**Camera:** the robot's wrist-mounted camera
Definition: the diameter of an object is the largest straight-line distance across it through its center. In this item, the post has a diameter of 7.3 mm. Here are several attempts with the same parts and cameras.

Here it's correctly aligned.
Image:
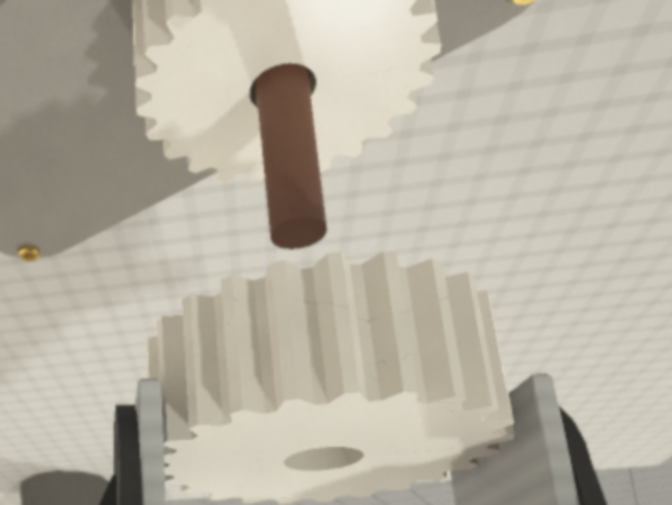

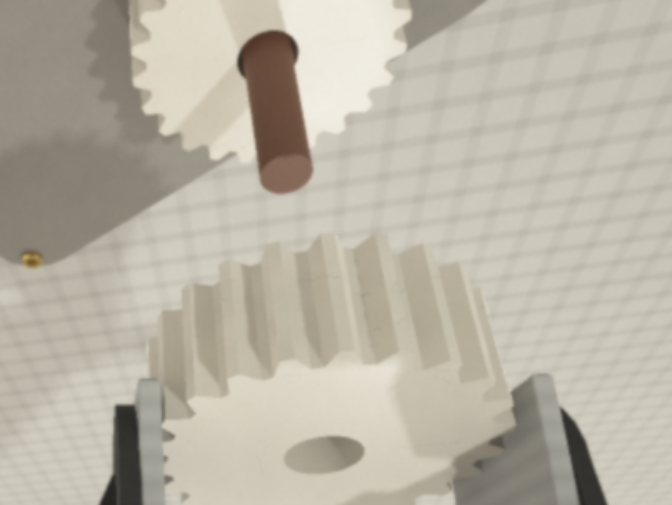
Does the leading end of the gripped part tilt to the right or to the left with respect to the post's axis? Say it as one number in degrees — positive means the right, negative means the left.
1
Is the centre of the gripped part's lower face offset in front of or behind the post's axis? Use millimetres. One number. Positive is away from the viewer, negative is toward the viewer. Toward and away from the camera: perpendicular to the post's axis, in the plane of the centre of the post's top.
2
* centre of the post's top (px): (286, 174)

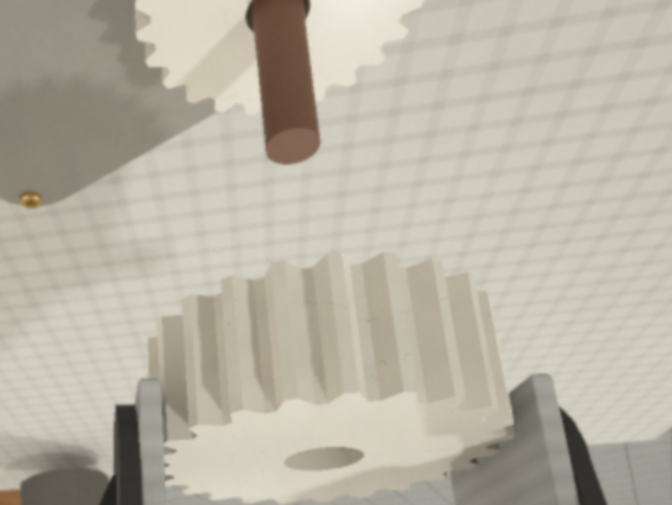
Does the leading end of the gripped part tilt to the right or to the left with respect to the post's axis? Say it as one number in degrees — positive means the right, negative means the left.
0
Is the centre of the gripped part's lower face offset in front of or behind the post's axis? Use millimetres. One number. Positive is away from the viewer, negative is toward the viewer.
0
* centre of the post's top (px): (292, 147)

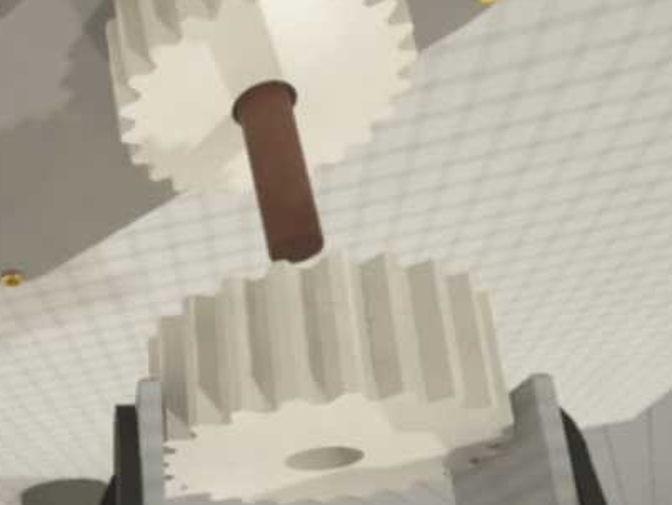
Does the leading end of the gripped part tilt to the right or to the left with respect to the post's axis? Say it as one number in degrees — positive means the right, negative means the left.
5
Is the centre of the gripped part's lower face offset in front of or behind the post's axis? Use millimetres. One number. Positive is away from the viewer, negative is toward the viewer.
-2
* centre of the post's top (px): (296, 249)

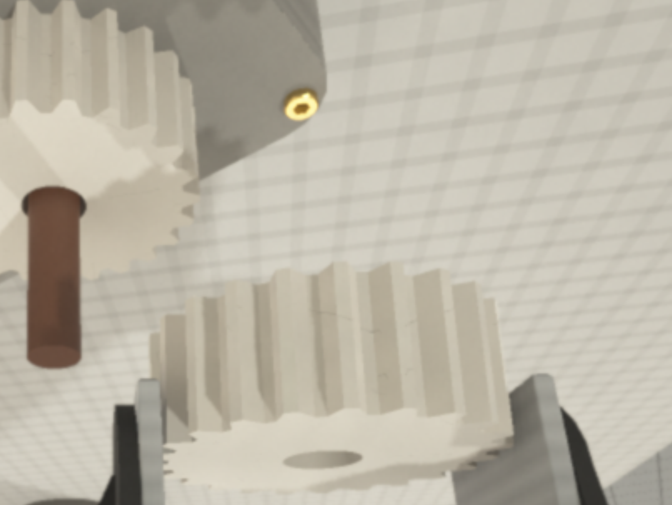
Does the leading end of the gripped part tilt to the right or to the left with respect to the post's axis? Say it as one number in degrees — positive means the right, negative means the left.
2
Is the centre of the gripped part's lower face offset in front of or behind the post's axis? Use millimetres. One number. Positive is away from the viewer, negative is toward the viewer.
-3
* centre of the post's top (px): (54, 357)

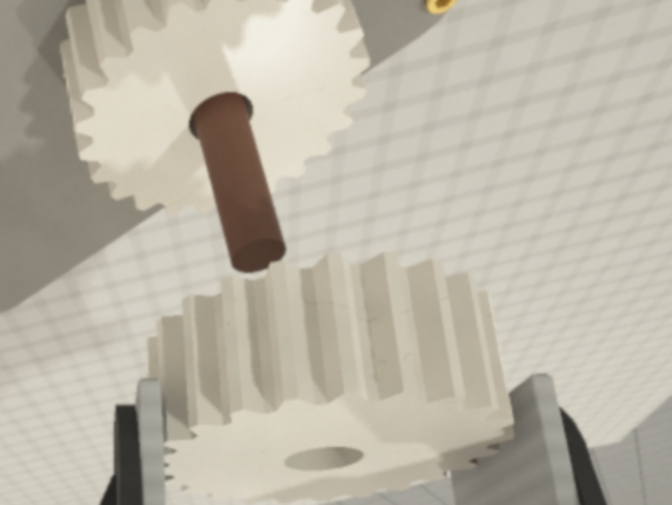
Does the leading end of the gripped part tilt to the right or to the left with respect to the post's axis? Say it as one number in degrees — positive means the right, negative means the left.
9
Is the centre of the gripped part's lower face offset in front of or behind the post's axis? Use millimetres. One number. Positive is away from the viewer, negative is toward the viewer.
1
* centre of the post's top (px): (258, 256)

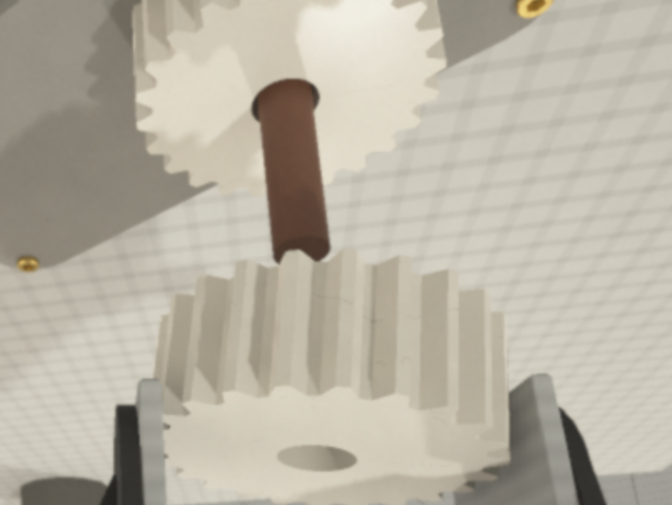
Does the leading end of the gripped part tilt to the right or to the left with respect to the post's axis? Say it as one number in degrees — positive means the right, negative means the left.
9
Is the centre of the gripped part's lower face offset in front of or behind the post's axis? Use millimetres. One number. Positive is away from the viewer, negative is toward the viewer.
1
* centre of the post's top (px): (301, 252)

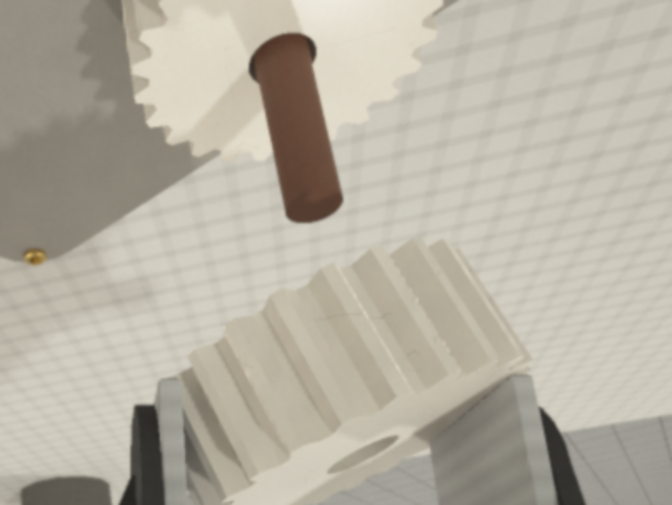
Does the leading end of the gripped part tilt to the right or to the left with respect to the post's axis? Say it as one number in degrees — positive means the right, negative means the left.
-16
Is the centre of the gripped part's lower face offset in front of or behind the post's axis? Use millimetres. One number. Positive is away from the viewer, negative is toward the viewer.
2
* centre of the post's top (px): (314, 206)
